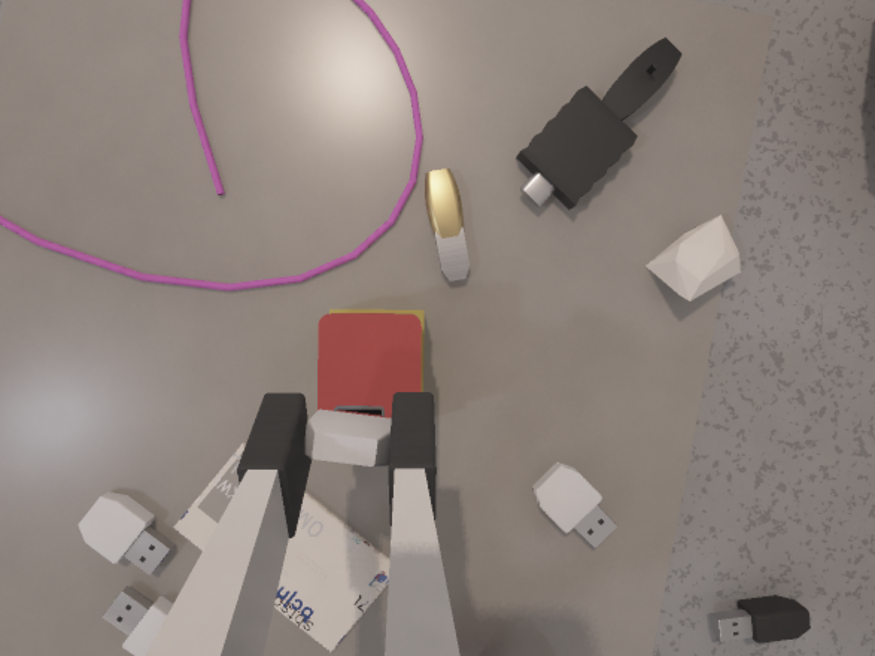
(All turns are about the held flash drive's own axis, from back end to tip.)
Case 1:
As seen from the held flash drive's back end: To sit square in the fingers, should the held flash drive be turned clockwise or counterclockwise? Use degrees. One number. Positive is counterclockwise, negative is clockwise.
7.7

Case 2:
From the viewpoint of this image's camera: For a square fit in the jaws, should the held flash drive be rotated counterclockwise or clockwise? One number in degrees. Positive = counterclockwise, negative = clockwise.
7.7

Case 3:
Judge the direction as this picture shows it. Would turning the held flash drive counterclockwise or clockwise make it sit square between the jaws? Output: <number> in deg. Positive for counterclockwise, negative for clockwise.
7.7

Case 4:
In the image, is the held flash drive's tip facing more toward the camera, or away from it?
Away
